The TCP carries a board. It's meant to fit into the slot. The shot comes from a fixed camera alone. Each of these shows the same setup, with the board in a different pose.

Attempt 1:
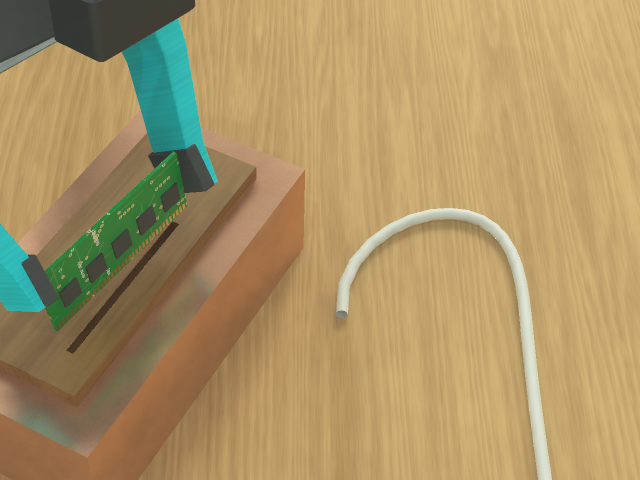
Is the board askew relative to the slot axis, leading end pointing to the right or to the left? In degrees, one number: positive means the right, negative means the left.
4.6
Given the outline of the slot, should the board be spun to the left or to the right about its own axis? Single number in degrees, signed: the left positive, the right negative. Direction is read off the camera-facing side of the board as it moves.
-10.8

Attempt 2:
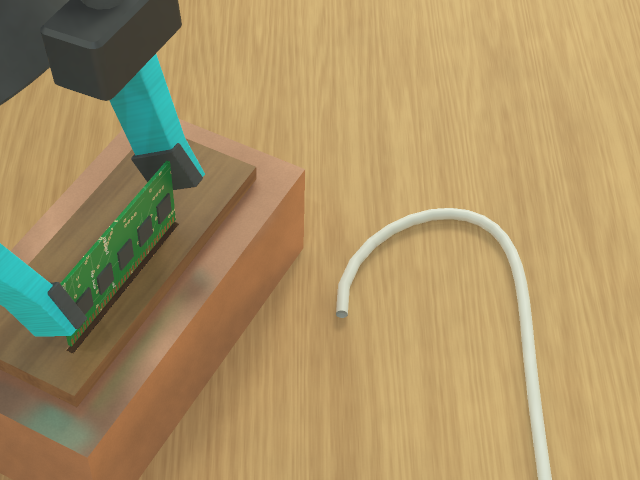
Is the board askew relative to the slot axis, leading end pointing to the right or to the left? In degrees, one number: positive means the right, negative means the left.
0.0
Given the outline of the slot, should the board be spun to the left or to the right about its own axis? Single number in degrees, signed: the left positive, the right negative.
0.0

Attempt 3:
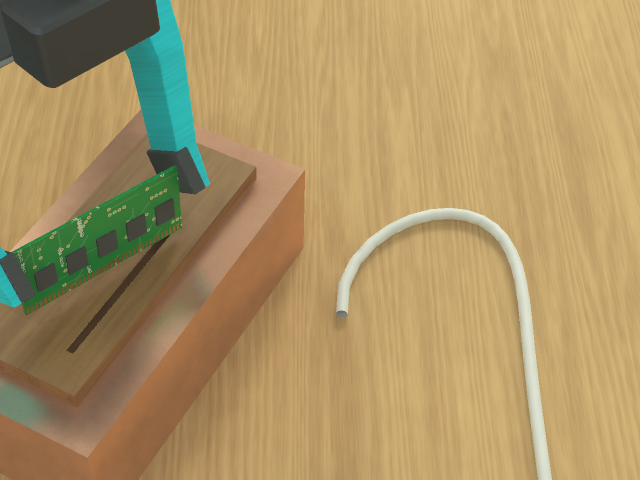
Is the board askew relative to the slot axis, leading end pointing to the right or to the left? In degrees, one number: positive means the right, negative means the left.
-0.8
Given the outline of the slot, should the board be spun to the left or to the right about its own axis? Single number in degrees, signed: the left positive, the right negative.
-21.6

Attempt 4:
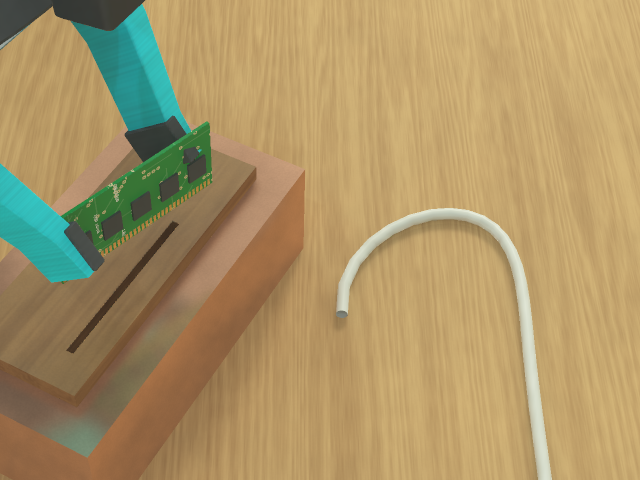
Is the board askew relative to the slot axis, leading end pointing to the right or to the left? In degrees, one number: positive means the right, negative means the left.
-0.2
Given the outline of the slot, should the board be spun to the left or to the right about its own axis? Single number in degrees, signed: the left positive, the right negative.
-17.7

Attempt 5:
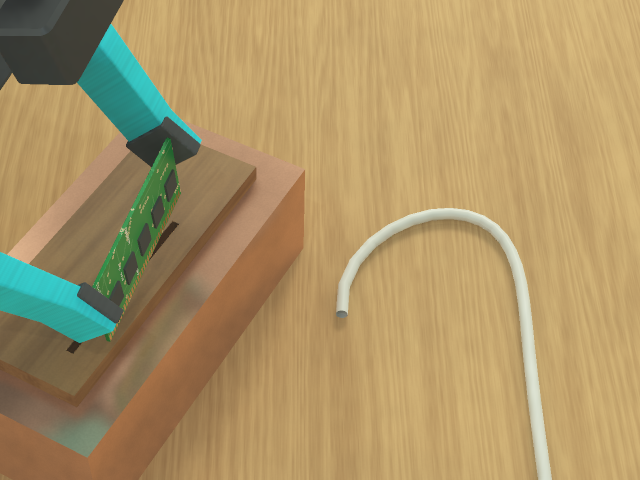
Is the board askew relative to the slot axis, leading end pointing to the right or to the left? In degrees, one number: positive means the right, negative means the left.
3.8
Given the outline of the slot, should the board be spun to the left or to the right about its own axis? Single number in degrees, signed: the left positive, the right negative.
10.6

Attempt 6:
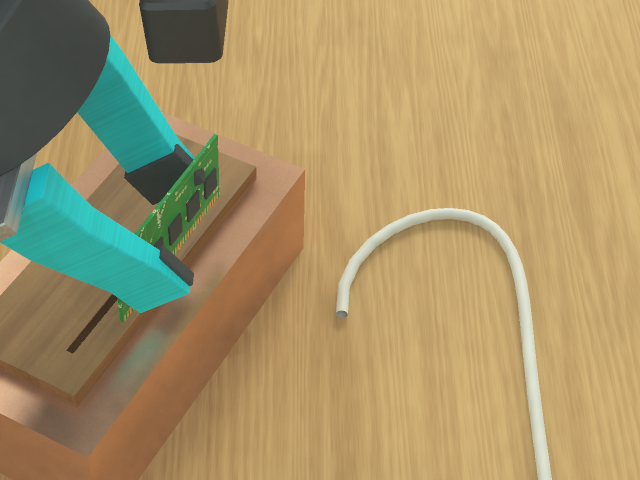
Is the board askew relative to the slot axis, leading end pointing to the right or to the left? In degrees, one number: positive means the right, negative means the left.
-1.2
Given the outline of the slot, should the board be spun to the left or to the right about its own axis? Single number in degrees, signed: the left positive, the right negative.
2.2
